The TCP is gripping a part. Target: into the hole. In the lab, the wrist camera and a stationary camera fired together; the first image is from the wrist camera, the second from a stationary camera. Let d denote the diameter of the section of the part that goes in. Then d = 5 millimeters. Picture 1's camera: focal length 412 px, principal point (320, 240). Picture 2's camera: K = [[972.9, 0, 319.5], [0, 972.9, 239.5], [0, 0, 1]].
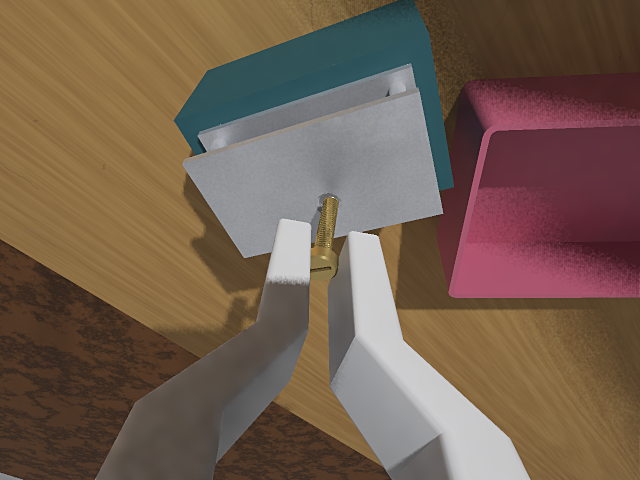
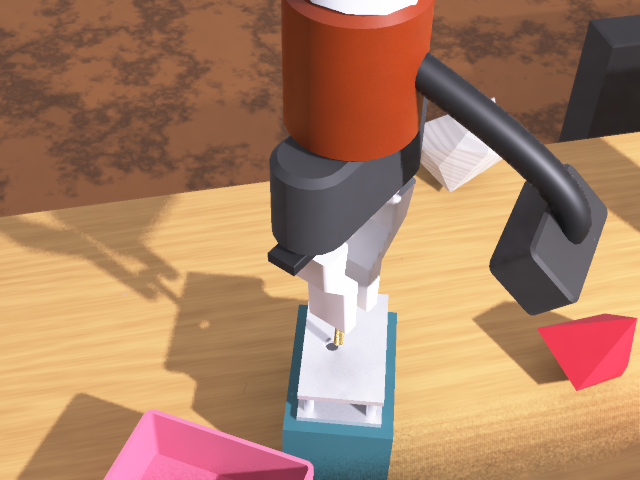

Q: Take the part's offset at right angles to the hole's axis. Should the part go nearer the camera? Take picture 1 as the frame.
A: No
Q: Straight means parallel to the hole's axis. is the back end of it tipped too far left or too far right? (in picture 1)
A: left
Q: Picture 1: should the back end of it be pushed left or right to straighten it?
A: right
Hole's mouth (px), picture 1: (328, 204)
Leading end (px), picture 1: (331, 202)
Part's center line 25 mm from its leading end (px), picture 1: (320, 260)
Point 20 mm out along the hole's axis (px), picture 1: (326, 247)
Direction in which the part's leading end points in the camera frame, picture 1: [0.13, -0.67, 0.73]
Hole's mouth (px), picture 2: (332, 344)
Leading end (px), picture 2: (338, 342)
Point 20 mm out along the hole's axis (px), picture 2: (333, 317)
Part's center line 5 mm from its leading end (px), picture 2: (339, 335)
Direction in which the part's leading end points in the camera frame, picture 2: [-0.07, 0.77, 0.64]
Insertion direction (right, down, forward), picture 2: [-0.03, 0.72, 0.69]
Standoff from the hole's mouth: 3.9 mm
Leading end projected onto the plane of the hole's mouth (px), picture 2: (338, 347)
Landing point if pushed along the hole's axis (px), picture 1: (331, 195)
